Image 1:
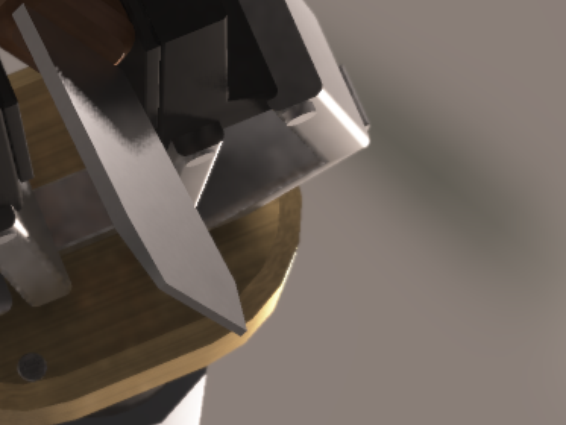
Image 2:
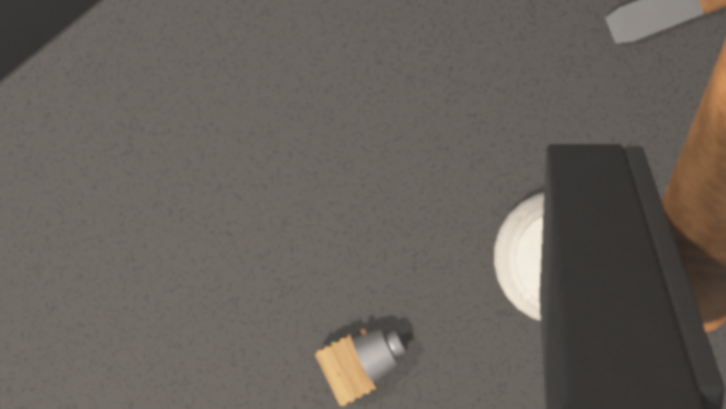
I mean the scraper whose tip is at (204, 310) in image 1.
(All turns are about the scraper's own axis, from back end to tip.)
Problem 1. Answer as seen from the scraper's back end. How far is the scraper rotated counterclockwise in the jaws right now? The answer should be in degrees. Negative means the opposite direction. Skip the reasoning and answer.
-30

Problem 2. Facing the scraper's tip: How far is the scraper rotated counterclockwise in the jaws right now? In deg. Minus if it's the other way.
30
